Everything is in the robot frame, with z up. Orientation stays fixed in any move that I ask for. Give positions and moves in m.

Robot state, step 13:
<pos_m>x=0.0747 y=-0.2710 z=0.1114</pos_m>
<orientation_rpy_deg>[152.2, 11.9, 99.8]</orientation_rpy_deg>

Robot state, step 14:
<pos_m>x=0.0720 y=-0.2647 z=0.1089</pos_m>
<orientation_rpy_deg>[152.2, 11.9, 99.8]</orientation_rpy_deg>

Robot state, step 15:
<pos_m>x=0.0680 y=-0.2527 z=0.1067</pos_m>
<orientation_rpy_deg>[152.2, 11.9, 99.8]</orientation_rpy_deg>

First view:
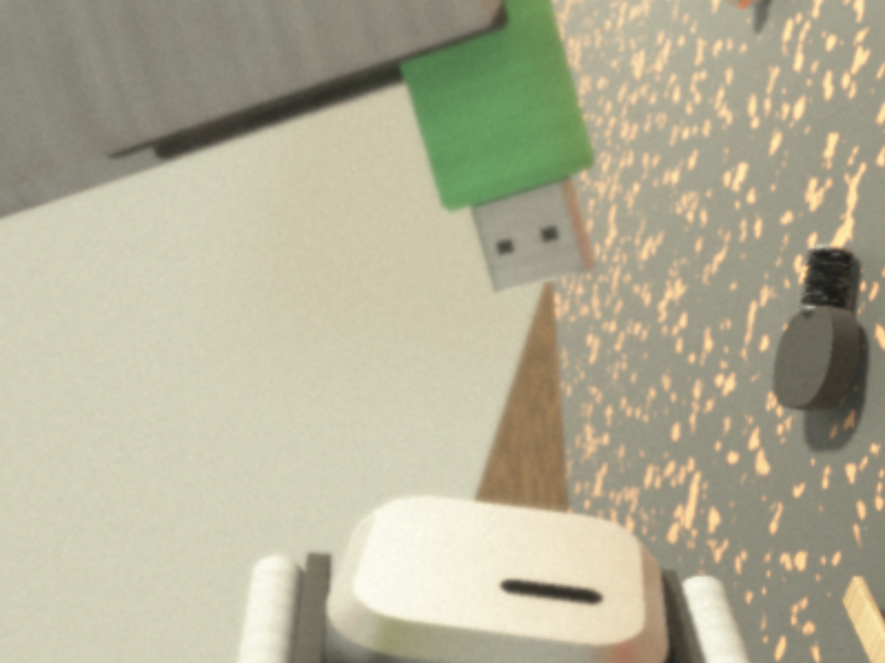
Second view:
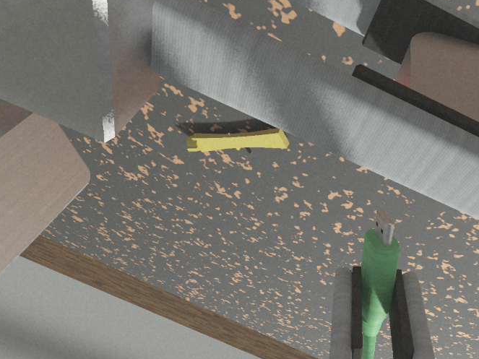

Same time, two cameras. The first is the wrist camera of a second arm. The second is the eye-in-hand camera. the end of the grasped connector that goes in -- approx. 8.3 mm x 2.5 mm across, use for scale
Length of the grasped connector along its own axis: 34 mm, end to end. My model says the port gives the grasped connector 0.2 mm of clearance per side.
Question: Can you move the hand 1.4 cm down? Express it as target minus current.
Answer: x=0.0000 y=0.0000 z=-0.0140
